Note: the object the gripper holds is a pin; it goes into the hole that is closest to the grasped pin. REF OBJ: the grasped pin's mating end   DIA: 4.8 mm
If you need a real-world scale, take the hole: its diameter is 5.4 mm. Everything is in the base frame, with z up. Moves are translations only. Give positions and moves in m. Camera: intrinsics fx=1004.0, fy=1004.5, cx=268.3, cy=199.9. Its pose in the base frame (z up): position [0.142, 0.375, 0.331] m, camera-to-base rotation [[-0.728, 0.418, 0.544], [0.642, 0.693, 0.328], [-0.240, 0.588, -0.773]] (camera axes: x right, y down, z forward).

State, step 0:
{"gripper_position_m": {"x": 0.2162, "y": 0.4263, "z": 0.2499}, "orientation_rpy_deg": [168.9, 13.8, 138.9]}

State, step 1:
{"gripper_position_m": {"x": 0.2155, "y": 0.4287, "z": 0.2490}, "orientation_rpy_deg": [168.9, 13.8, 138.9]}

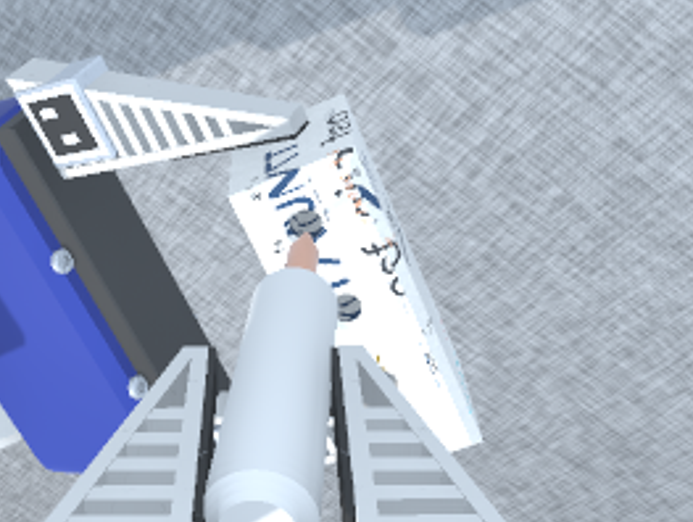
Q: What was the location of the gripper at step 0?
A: {"x": 0.2162, "y": 0.4263, "z": 0.2499}

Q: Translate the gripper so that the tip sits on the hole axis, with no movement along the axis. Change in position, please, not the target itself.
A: {"x": 0.0000, "y": 0.0000, "z": 0.0000}

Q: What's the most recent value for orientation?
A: [168.9, 13.8, 138.9]
